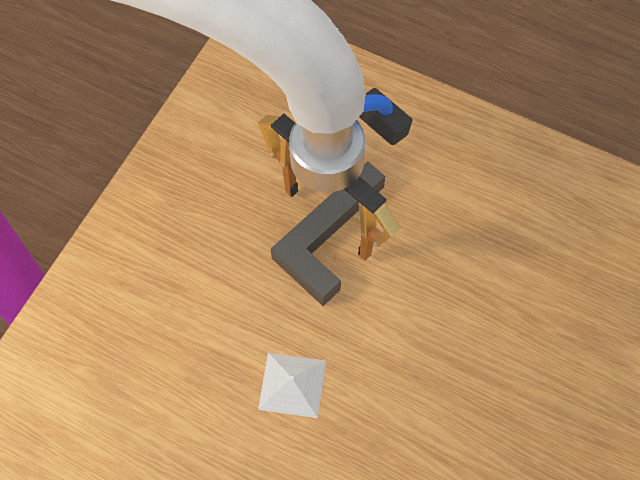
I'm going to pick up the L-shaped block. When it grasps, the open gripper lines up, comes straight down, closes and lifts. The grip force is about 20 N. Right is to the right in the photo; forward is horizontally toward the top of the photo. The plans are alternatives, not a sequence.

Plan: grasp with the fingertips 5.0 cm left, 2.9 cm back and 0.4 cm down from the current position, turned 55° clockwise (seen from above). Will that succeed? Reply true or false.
false

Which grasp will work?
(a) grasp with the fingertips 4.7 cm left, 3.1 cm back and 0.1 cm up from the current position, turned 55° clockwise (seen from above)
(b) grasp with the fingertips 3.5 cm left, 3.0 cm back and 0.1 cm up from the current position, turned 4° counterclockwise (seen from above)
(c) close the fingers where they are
(c)

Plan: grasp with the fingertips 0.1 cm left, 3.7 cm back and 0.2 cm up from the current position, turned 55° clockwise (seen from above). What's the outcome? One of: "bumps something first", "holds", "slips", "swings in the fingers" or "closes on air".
bumps something first

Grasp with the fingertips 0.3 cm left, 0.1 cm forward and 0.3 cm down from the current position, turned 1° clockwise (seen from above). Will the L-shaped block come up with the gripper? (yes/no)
yes

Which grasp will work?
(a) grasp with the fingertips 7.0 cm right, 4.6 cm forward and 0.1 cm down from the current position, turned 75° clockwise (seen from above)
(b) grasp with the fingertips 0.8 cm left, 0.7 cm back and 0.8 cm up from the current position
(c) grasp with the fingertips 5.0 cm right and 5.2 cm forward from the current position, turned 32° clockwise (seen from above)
(b)

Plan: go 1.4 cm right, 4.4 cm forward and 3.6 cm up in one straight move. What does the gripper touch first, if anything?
Nothing

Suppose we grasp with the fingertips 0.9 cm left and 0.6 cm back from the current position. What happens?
It's held firmly, and lifts cleanly.

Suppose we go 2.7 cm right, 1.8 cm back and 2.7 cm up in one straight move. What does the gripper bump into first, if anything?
Nothing

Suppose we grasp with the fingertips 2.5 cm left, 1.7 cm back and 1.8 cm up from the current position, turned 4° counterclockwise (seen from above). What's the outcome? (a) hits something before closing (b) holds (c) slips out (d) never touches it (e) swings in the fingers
d

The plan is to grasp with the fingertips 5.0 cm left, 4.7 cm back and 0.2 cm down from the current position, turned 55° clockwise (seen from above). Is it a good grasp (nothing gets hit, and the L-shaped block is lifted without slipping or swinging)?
No

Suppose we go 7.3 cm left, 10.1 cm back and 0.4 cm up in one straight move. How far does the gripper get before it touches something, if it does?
About 3.7 cm

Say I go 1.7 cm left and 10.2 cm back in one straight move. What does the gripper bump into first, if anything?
The L-shaped block
